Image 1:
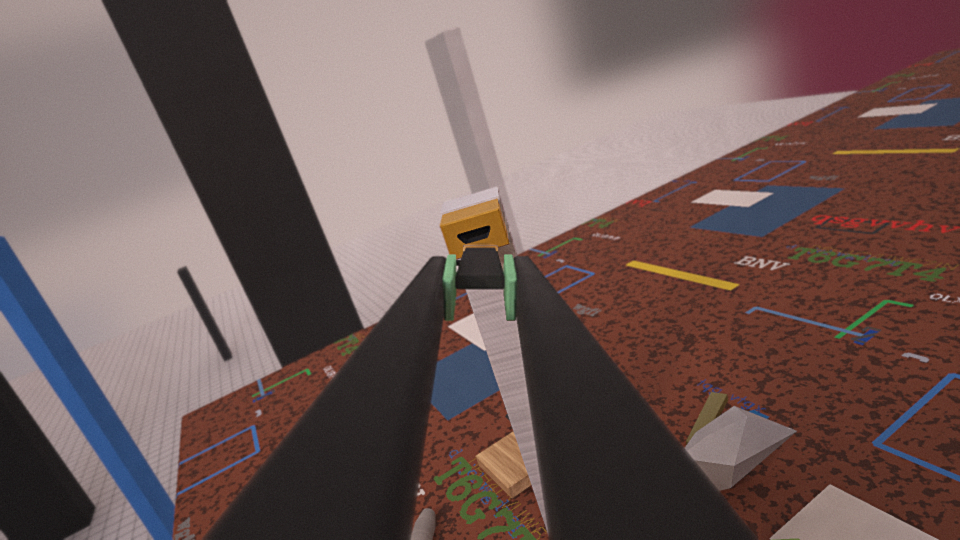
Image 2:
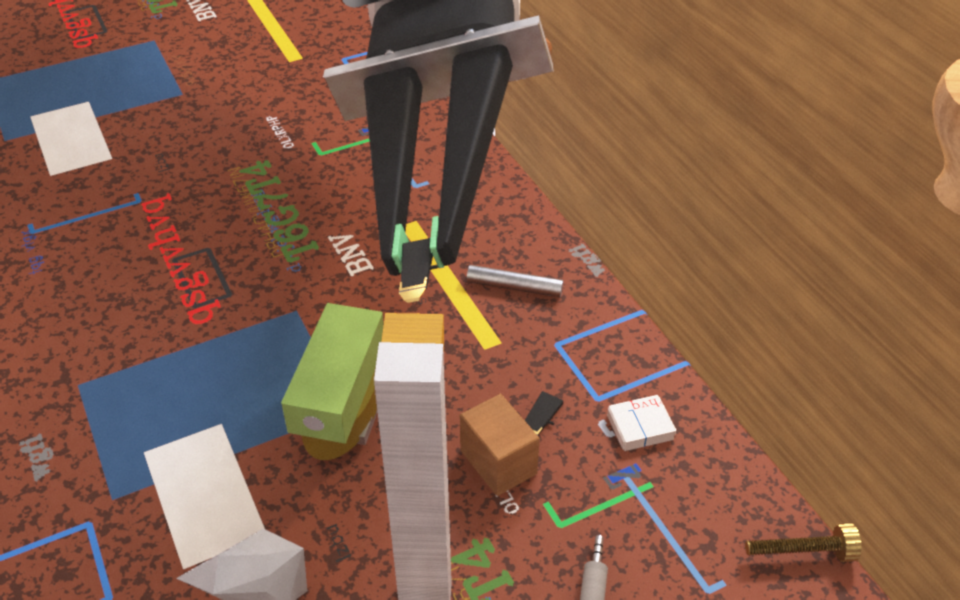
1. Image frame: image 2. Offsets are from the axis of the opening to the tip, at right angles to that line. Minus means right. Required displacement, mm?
-1.6 mm

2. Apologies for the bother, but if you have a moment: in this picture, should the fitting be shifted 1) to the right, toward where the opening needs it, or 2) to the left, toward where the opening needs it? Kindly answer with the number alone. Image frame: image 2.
1

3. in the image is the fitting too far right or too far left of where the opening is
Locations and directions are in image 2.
too far left
